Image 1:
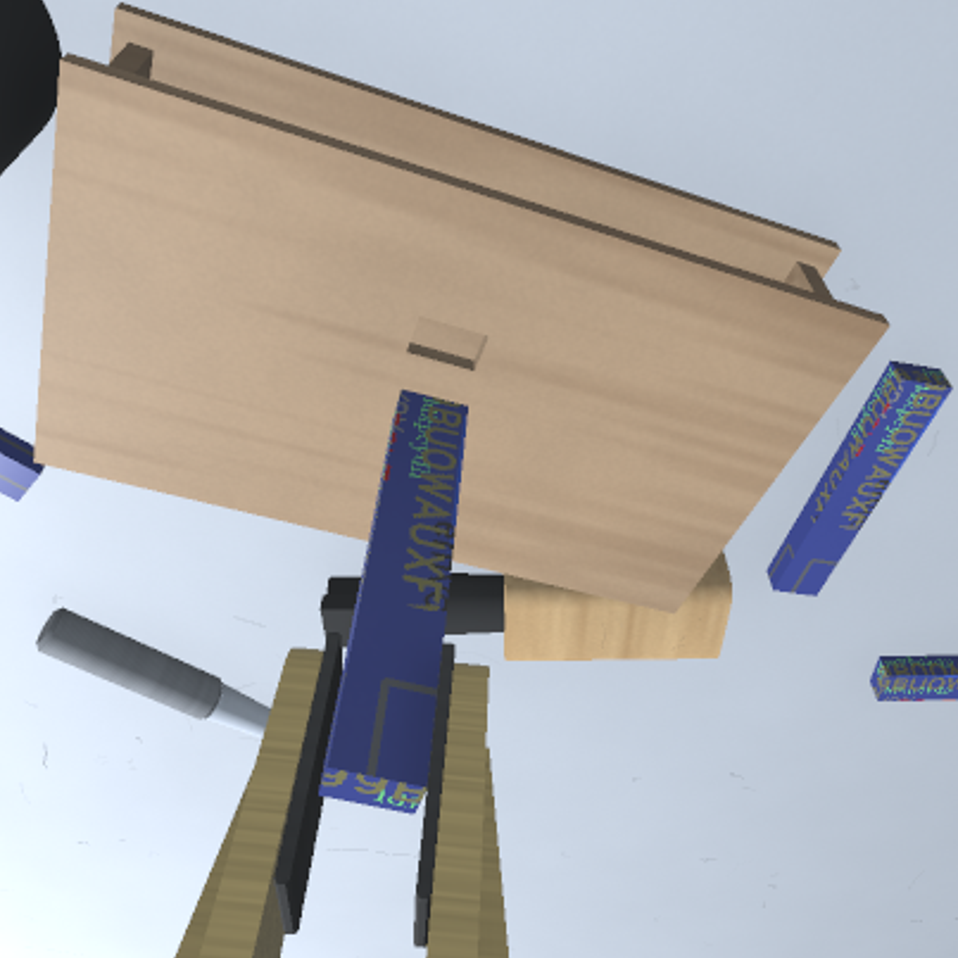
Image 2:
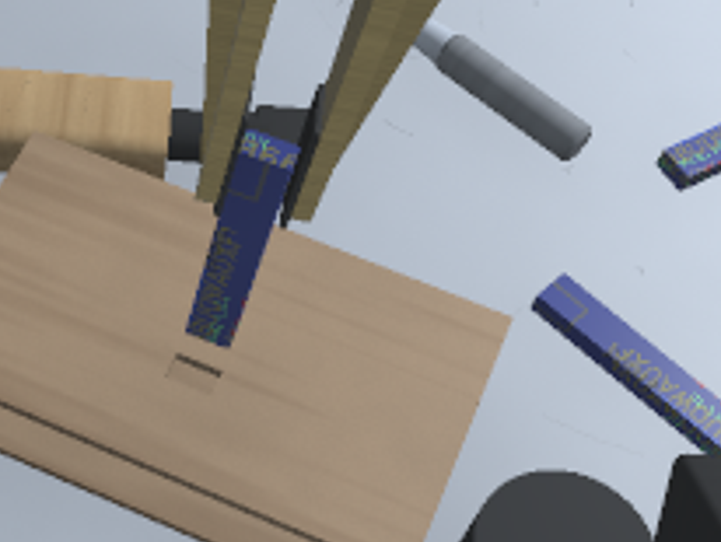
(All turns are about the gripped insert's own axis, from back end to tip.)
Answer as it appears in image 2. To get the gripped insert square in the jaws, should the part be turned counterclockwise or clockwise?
counterclockwise
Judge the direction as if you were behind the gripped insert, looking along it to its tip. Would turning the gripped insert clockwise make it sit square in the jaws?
no
